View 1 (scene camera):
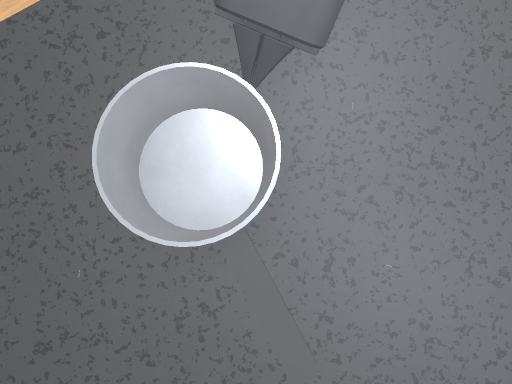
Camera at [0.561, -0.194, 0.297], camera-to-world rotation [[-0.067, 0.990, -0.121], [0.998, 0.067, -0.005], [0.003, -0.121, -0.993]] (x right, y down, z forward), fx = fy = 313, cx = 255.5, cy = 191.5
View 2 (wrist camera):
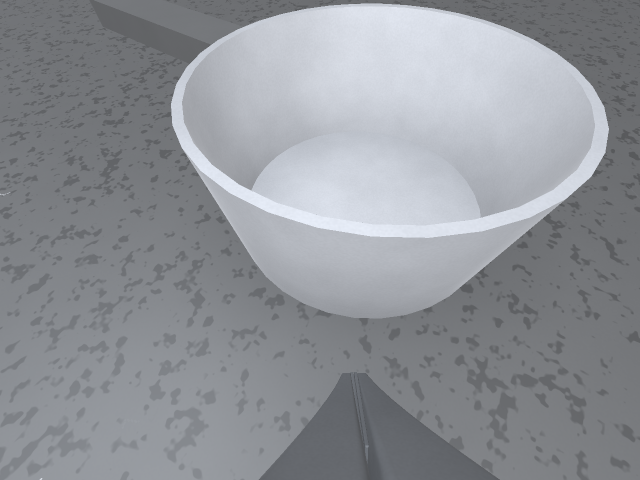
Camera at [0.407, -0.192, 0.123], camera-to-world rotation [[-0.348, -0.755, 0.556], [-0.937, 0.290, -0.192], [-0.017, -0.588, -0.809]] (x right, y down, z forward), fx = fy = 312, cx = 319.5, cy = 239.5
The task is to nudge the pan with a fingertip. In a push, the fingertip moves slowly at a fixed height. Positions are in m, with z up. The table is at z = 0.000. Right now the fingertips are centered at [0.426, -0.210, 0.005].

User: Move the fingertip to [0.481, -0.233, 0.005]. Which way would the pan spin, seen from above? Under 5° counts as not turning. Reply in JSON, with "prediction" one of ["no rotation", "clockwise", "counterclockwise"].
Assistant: {"prediction": "no rotation"}
